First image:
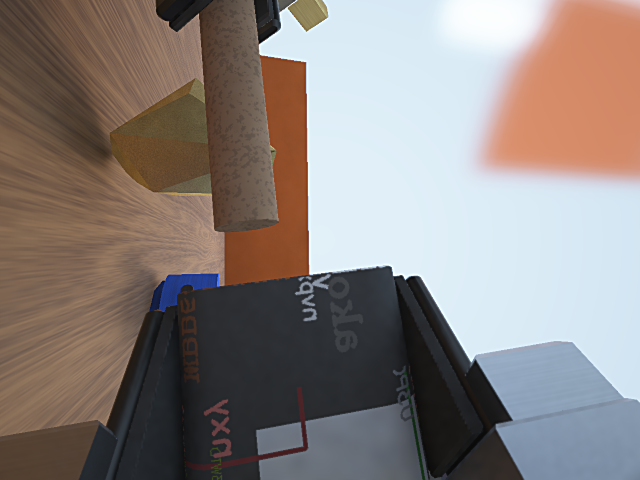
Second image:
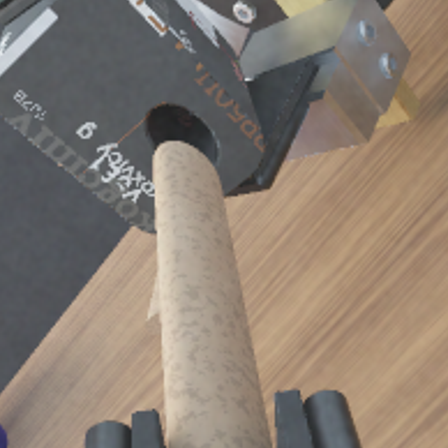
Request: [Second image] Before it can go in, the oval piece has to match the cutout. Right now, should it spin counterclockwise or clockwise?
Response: counterclockwise
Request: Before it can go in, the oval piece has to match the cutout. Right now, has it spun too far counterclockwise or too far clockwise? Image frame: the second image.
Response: clockwise
